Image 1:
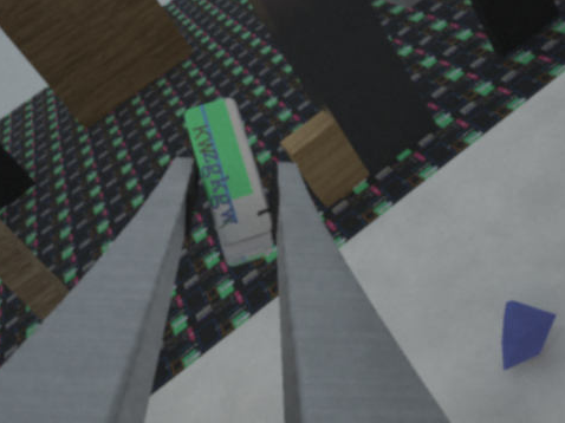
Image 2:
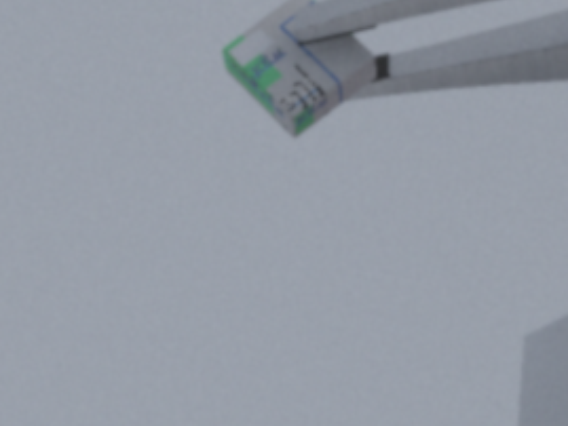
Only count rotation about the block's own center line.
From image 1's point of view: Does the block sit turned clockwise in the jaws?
No
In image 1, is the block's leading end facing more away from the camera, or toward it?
Away
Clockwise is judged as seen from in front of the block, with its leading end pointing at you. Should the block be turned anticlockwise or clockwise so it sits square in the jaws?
Anticlockwise
